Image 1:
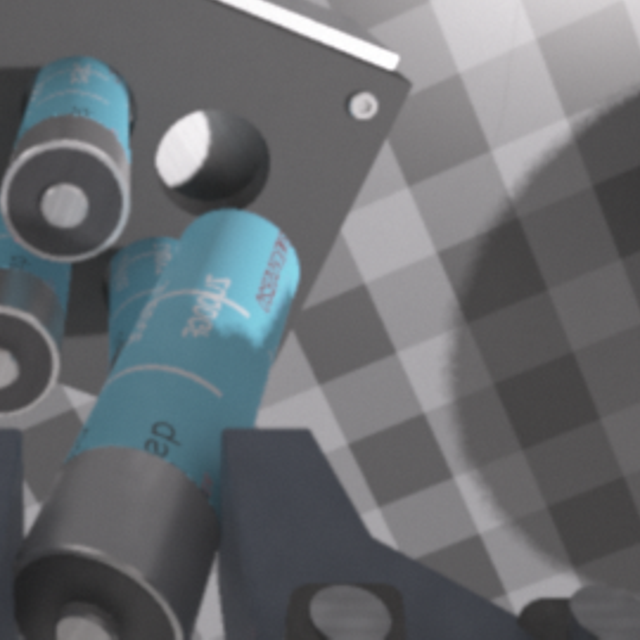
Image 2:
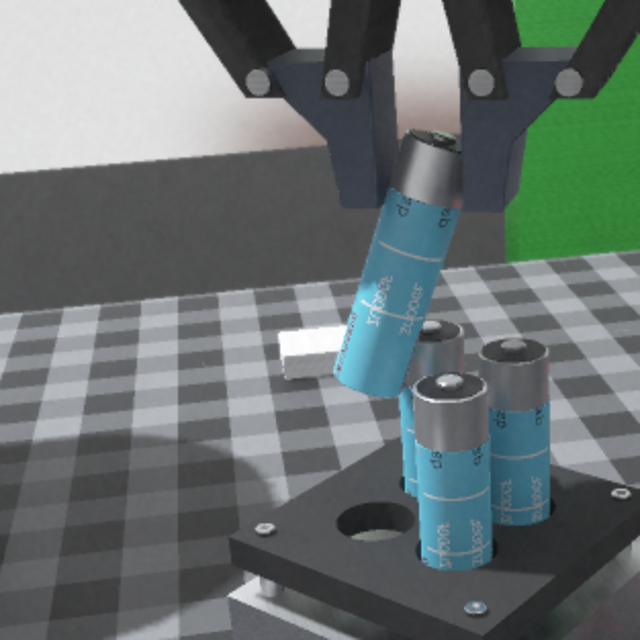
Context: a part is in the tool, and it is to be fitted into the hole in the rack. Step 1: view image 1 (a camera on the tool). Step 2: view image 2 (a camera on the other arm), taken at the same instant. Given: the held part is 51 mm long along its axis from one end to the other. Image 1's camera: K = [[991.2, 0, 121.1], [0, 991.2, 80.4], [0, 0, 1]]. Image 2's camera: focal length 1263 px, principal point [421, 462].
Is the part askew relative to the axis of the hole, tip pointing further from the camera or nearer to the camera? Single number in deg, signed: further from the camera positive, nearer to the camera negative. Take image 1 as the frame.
-3

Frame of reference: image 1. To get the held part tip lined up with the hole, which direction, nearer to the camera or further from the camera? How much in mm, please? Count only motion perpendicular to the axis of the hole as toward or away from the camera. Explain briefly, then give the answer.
Image 1: tip at [237, 262], hole at [213, 165]
Image 2: tip at [367, 383], hole at [375, 520]
Let g be the gap along the axis, d the offset away from image 1's camera, and s the offset to the right in image 1
s ≈ -0.2 mm
In image 1 it looks 11.6 mm out along the axis: 0.34 g + 0.94 d = 11.6
In image 2 it looks 27.7 mm out along the axis: 0.87 g + 0.48 d + 0.04 s = 27.7
Solving: g = 31.3 mm, d = 1.0 mm
Final answer: 1.0 mm nearer

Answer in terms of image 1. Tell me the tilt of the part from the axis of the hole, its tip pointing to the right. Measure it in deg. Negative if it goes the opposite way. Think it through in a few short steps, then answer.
Tip at [237, 262]
30 mm back along its center line: [166, 437]
If it were straight, that would be at [276, 408]
The difference has a component of 115.1 px to the left
At about 11.22 px/mm, that's 115.1 / 11.22 = 10.3 mm
Its rear end leans asin(10.3 / 30) = 20° that way, so its tip points to the right
Final answer: 20
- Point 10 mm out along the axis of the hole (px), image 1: [219, 189]
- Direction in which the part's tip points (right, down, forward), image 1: [0.32, -0.37, 0.87]
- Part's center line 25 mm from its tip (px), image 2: [403, 266]
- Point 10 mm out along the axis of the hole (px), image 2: [372, 478]
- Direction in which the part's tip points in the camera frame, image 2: [-0.30, 0.88, 0.38]
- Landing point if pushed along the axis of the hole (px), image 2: [376, 517]
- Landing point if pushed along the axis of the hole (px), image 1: [213, 172]

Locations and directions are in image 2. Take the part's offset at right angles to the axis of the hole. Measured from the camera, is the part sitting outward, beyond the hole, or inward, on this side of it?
Outward

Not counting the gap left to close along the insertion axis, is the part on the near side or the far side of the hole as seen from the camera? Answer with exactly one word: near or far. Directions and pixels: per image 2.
far
